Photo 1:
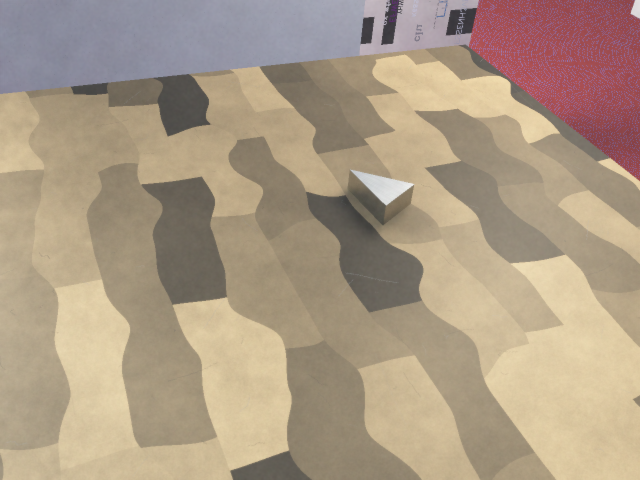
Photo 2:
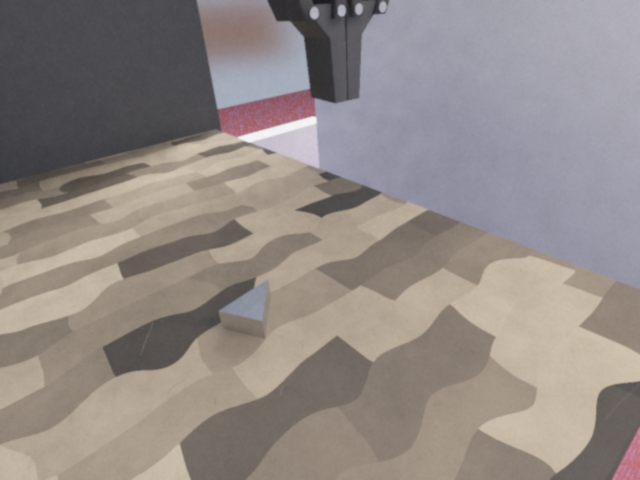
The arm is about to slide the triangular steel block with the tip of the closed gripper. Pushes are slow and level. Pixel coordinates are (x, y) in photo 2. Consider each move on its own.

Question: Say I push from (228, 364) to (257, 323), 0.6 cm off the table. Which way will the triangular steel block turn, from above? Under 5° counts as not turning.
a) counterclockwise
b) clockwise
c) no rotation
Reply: a

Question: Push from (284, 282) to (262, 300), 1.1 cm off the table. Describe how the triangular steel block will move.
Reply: It slides, and turns counterclockwise by about 30° (seen from above).

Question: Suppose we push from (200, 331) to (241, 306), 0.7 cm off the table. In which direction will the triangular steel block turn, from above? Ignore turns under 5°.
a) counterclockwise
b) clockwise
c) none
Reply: b
